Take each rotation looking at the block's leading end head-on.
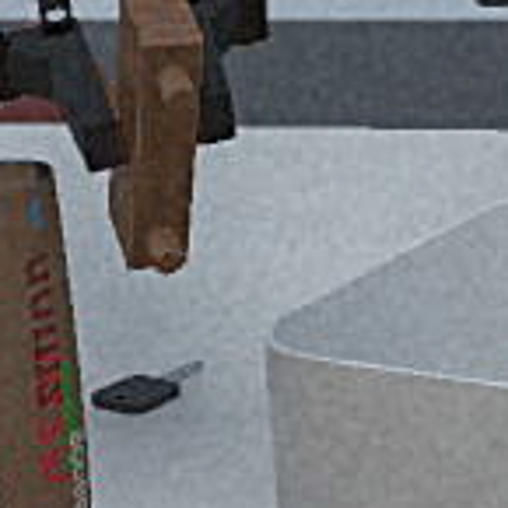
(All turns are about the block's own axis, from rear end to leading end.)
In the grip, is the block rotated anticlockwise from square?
No
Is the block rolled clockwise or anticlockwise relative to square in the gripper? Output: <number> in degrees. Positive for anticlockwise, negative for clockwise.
-10
